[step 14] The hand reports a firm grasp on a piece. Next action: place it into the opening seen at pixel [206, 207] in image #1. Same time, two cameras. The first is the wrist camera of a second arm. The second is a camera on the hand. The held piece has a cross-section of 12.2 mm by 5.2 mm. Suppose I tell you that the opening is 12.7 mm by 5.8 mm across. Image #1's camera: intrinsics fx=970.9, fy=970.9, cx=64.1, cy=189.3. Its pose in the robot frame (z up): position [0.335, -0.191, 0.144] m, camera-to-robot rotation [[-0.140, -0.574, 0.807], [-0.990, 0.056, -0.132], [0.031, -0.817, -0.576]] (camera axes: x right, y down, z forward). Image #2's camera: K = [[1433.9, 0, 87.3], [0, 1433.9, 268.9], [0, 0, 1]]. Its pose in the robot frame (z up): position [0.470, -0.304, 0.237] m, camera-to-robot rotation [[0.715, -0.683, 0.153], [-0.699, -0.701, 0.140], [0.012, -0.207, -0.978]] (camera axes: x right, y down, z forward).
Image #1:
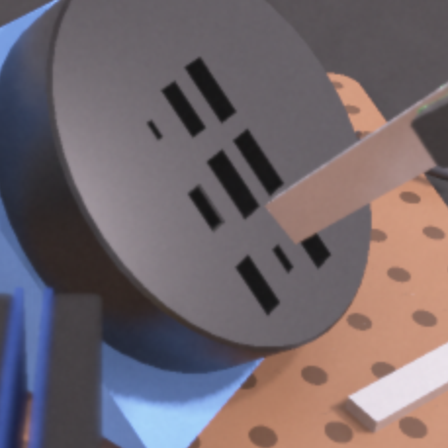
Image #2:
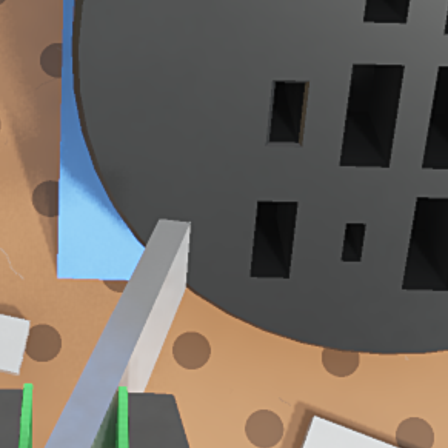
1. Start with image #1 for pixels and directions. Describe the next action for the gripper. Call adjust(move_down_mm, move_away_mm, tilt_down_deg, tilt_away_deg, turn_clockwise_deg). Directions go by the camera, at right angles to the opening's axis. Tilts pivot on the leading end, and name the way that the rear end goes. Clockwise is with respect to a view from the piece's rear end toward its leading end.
adjust(-12.1, 21.3, 5, 14, 0)
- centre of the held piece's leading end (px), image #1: (286, 219)
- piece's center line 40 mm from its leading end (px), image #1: (385, 159)
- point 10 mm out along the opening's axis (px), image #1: (229, 196)
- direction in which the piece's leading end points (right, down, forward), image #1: [-0.34, 0.35, 0.87]
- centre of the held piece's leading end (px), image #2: (172, 254)
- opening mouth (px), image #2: (287, 114)
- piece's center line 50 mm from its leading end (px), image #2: (113, 385)
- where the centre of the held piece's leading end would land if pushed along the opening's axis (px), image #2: (163, 145)
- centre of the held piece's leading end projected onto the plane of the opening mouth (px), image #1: (178, 266)
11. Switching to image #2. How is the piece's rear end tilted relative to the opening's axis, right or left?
left
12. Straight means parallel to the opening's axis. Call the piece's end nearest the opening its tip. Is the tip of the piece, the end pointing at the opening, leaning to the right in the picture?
Yes
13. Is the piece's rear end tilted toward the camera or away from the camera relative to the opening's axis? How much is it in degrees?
toward, 10.6 degrees
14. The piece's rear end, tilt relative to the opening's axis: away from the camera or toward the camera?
toward
